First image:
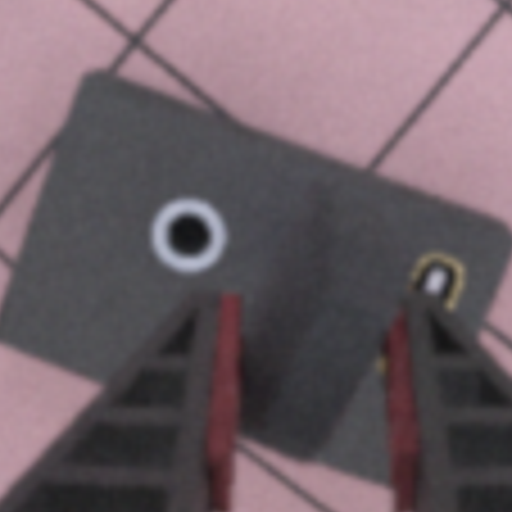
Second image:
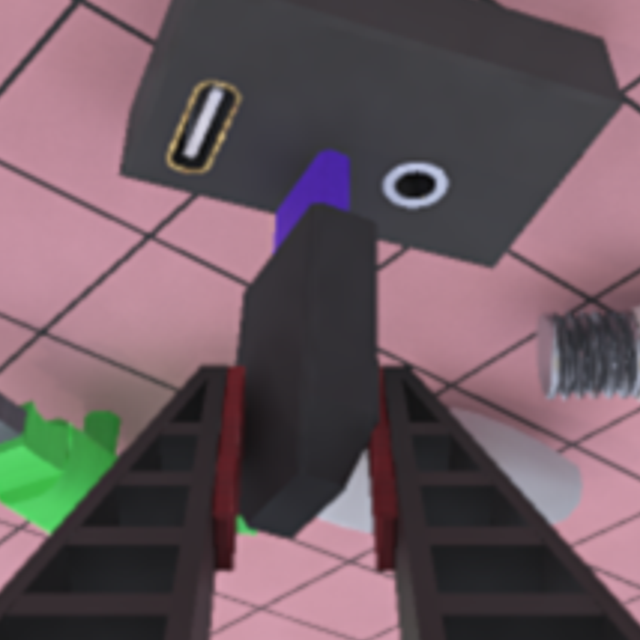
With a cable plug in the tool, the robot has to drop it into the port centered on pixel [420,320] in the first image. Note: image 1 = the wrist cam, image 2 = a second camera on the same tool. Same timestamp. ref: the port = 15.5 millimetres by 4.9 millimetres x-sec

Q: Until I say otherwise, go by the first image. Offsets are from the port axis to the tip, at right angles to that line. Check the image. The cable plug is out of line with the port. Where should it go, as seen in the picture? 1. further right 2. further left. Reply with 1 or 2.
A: 1

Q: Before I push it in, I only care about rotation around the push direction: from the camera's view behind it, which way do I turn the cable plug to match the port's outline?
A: Counterclockwise

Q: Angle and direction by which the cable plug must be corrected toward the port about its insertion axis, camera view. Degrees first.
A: 5.7° counterclockwise

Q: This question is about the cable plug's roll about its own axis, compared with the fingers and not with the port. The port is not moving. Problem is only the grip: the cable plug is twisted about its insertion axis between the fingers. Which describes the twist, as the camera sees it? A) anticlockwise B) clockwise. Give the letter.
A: B

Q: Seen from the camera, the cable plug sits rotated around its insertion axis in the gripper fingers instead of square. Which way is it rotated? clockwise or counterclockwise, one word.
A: clockwise

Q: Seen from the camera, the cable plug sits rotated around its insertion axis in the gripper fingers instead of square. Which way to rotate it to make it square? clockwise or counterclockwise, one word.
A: counterclockwise

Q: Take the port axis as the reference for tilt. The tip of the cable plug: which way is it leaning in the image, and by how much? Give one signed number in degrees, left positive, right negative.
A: 2.6°

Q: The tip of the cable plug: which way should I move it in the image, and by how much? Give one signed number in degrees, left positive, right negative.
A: -2.6°

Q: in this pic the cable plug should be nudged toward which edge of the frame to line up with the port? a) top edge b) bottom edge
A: b

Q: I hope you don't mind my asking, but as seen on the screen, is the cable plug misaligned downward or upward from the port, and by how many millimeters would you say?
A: Upward, 8.6 mm

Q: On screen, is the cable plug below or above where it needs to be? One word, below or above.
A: above
